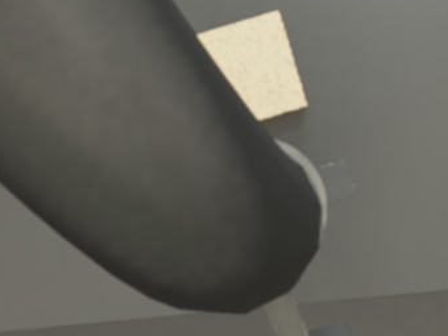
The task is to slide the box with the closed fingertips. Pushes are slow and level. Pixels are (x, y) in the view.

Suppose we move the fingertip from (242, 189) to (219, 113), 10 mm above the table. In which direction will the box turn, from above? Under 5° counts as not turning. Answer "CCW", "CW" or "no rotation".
CW
